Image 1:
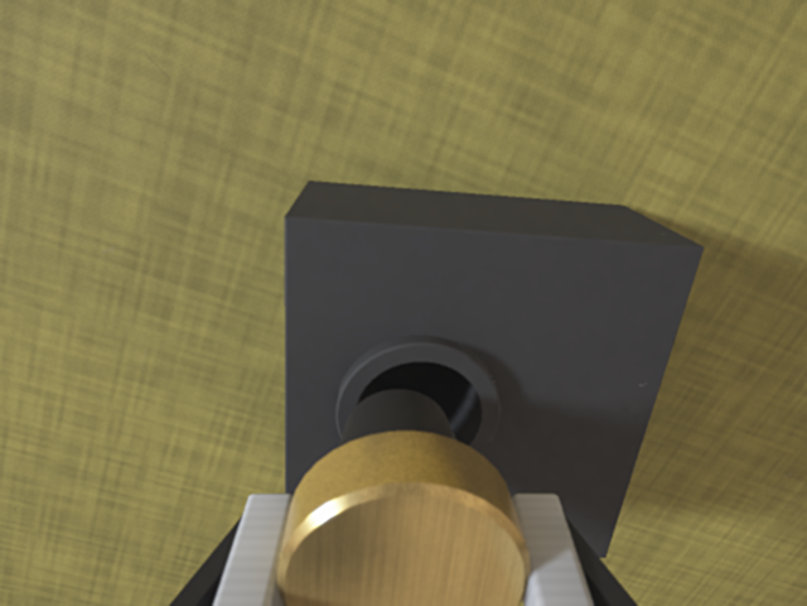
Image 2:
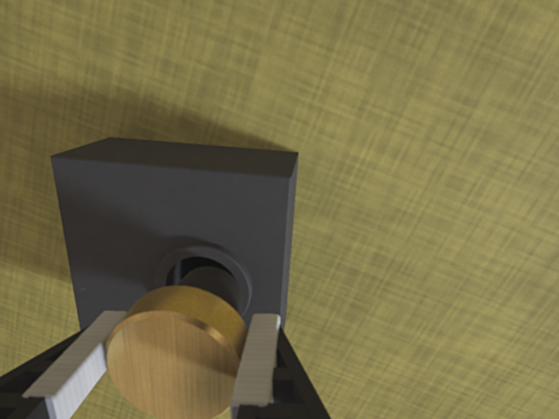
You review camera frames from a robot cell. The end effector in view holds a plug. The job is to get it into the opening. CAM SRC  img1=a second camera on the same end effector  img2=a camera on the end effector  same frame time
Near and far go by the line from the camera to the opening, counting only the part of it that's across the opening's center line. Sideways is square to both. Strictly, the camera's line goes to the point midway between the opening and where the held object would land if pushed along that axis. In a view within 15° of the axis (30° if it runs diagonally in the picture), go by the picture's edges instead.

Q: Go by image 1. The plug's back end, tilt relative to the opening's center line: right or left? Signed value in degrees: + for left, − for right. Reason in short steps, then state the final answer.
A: Leading end at (397, 433)
30 mm back along its center line: (404, 579)
If it were straight, that would be at (404, 579)
The difference has a component of 0.0 px right
At about 7.87 px/mm, that's 0.0 / 7.87 = 0.0 mm
Its back end leans asin(0.0 / 30) = 0° that way
Final answer: 0

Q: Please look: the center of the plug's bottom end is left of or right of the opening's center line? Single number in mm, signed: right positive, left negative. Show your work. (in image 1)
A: Leading end at (397, 433), opening at (418, 417)
Gap along the axis ≈ 3.3 mm
Pushed straight in, it lands at (396, 422)
Its miss has a component of 22.5 px left
Scale that way ≈ 5.41 px/mm
Offset = 22.5 / 5.41 = 4.2 mm
Final answer: -4.2
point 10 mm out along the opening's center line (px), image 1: (422, 452)
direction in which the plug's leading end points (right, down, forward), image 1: [-0.04, -0.39, 0.92]
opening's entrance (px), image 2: (202, 290)
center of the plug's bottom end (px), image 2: (211, 293)
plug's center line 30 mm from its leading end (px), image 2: (173, 369)
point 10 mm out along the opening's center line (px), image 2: (191, 309)
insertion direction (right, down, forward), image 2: [0.11, -0.35, 0.93]
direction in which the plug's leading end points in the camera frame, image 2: [0.11, -0.35, 0.93]
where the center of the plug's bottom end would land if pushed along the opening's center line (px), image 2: (214, 287)

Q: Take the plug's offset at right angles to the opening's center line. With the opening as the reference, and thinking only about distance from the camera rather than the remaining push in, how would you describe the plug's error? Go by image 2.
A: Closer to the camera than the target

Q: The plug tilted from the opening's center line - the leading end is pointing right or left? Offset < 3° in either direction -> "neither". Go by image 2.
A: neither
